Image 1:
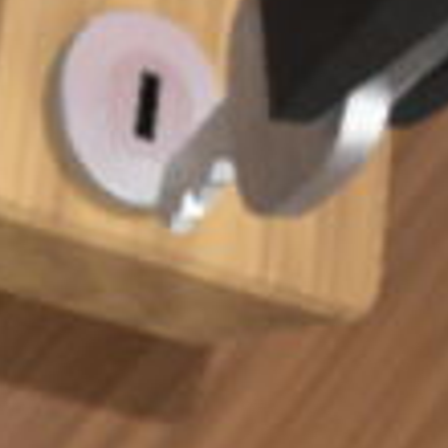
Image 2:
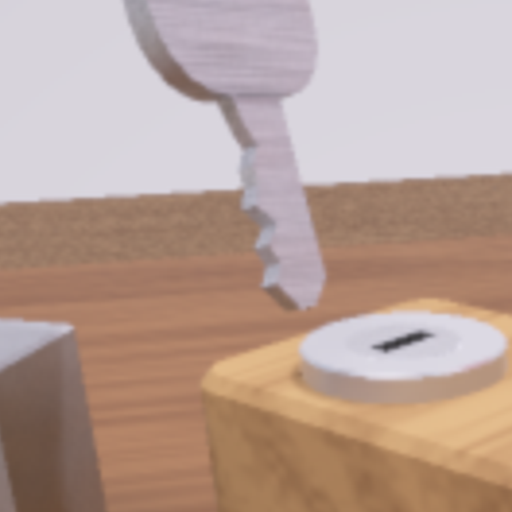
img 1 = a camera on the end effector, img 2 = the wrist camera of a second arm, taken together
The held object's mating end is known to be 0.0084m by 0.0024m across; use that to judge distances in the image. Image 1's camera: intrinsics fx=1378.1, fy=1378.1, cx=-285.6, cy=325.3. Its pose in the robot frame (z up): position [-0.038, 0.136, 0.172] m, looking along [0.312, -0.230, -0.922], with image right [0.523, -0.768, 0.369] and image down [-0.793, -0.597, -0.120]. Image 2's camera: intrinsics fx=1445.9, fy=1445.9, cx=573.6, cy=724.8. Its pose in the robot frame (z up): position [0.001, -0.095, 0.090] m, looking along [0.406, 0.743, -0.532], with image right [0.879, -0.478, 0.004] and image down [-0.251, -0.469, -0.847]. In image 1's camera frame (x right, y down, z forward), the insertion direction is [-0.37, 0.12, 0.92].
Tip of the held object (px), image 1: [167, 209]
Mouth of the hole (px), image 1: [147, 106]
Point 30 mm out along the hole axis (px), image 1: [333, 30]
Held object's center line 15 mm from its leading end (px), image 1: [216, 158]
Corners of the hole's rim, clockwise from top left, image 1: [141, 68], [161, 76], [153, 143], [133, 136]
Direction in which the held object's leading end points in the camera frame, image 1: [-0.04, 0.29, 0.96]
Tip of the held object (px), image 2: [300, 309]
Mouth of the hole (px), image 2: [403, 341]
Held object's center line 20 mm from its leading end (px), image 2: [253, 126]
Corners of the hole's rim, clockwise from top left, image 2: [368, 348], [419, 330], [437, 335], [386, 353]
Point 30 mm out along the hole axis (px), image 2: [387, 79]
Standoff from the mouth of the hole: 7.3 mm
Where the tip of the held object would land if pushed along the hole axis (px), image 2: [306, 371]
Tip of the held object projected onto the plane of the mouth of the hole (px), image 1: [128, 221]
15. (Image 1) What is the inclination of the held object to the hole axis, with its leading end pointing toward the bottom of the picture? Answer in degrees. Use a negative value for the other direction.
16
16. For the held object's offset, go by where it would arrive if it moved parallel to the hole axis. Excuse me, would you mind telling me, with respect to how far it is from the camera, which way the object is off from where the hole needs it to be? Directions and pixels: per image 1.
Too near the camera
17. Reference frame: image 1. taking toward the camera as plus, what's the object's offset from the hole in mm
+8.8 mm
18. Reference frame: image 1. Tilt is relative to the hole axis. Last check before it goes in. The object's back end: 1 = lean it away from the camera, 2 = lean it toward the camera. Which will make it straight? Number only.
1
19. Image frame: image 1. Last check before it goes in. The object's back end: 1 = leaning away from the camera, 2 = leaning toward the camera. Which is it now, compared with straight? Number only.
2
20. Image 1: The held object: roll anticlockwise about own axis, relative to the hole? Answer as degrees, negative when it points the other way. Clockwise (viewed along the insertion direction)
7
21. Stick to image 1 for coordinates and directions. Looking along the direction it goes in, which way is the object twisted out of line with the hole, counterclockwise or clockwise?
It's twisted 7° counterclockwise out of line.
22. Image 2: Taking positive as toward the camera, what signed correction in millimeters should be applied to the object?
-10.0 mm
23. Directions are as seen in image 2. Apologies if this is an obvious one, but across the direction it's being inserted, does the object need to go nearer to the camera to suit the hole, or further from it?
further
